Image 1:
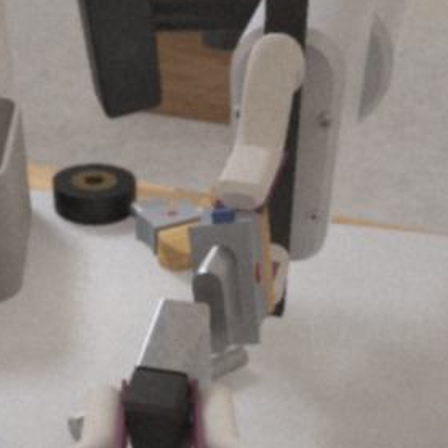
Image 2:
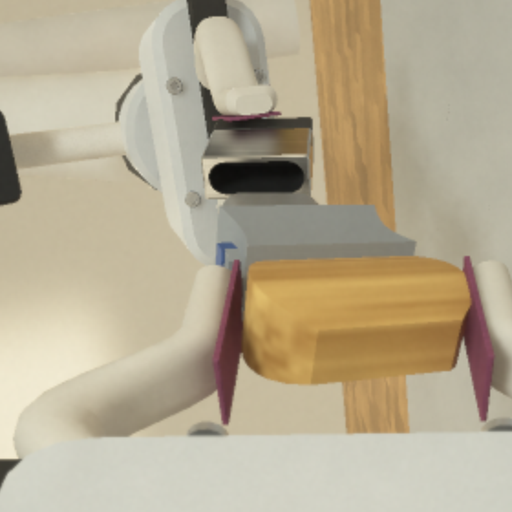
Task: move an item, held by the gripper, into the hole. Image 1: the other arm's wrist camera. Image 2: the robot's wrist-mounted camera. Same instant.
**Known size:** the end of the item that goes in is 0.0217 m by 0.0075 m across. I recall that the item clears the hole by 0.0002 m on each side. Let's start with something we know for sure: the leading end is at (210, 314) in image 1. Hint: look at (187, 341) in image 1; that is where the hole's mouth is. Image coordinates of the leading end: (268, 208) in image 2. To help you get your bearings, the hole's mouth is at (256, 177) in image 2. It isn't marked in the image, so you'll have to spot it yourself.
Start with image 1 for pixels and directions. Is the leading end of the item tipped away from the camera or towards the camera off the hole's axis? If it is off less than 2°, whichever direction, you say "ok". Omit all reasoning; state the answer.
Towards

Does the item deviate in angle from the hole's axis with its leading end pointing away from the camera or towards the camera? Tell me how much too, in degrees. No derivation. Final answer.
21.3° towards

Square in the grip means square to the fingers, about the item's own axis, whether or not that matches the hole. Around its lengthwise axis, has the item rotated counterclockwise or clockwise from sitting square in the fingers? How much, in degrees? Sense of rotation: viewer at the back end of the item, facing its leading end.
9.8° clockwise

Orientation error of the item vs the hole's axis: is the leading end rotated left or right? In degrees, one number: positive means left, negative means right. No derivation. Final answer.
4.7

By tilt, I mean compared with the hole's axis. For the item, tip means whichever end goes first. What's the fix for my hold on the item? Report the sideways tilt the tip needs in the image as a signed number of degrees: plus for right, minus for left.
4.7°

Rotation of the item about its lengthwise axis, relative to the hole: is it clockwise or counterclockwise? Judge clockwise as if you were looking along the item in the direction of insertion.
Clockwise

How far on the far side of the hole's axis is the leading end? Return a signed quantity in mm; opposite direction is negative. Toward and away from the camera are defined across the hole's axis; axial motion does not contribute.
3

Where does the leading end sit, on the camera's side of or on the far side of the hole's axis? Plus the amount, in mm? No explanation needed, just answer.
3 mm to the far side
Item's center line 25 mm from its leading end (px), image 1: (229, 278)
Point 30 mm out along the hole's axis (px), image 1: (216, 252)
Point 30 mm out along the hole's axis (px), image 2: (243, 235)
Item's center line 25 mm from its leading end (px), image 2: (307, 255)
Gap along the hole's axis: 12 mm
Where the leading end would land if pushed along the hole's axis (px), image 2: (272, 187)
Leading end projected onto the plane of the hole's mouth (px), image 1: (198, 353)
